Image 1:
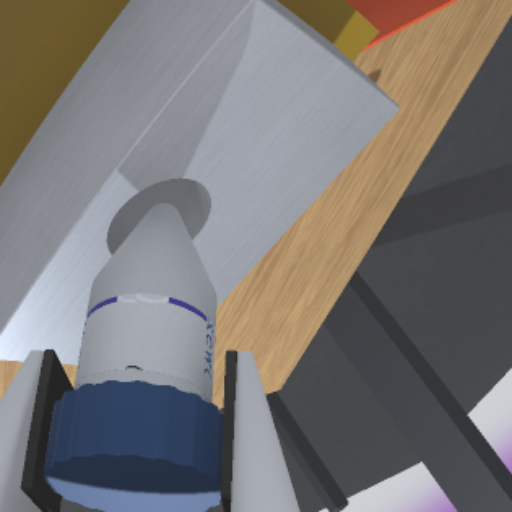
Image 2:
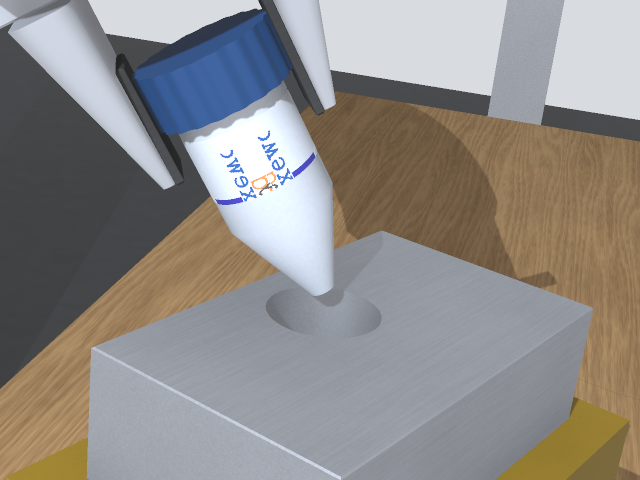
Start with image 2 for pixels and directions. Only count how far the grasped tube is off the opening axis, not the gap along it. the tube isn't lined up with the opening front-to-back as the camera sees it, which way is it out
back, away from the camera
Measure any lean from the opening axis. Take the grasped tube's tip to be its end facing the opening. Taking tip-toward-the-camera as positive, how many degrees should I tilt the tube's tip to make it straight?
5 degrees
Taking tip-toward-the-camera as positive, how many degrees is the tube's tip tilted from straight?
-5 degrees
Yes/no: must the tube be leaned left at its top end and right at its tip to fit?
no
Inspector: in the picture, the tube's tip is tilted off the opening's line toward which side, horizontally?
Right
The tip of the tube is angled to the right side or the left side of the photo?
It is angled to the right side.
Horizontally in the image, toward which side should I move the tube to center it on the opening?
The right.
